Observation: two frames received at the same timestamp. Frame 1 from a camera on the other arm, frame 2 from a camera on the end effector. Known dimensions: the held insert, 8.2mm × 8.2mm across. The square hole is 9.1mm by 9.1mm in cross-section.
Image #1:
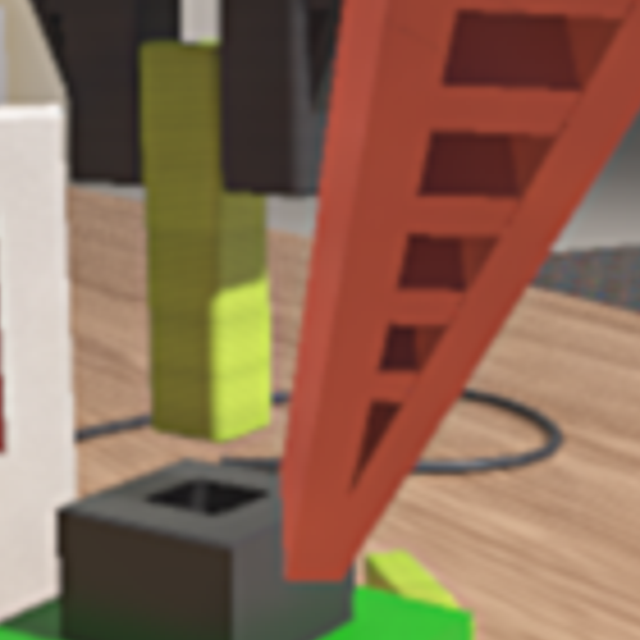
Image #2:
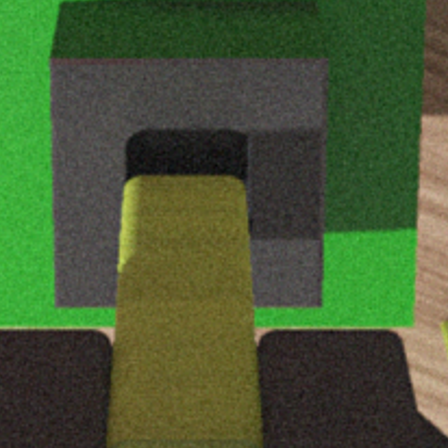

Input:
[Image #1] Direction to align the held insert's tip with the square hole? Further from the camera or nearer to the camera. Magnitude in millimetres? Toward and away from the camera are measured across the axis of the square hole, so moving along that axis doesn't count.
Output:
0 mm
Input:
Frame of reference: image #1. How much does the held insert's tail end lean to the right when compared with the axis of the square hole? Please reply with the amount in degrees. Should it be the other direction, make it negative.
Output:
0
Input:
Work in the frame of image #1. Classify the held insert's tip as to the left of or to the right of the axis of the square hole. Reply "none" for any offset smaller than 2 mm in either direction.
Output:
none
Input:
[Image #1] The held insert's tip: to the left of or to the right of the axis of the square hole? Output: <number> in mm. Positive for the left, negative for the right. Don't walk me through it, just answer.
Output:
0
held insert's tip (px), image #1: (210, 429)
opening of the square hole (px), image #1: (207, 496)
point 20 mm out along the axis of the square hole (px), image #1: (203, 277)
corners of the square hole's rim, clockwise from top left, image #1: (135, 500), (196, 476), (277, 492), (218, 518)
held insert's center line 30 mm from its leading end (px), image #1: (203, 90)
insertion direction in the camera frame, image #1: [0.03, 0.94, 0.35]
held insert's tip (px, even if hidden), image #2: (184, 229)
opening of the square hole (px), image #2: (188, 188)
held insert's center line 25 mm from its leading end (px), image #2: (184, 419)
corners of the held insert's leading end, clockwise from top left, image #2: (130, 179), (239, 179), (238, 278), (130, 278)
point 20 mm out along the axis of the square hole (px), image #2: (189, 320)
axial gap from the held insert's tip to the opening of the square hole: 6 mm
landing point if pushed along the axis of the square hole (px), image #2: (184, 191)
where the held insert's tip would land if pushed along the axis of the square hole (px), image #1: (211, 496)
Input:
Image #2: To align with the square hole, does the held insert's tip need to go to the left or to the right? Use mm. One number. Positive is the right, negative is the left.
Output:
0
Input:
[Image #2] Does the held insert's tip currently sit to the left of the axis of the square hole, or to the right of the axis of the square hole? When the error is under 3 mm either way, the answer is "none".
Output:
none
